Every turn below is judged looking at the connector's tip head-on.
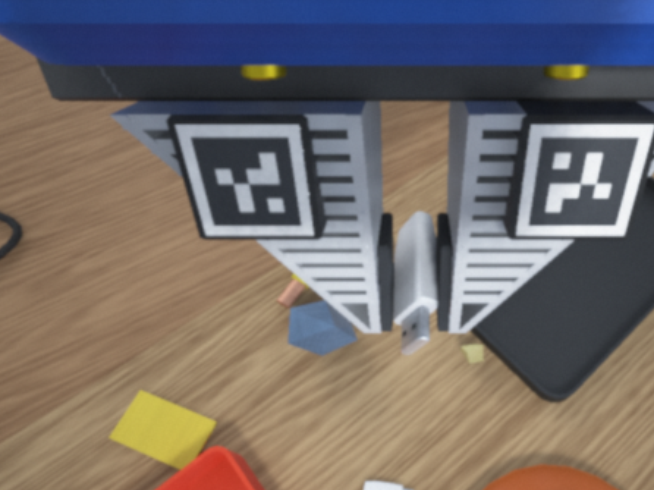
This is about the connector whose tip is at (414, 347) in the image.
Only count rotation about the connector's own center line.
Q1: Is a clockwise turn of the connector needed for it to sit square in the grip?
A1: no
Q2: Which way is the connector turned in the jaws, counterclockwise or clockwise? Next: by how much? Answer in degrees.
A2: 30 degrees clockwise
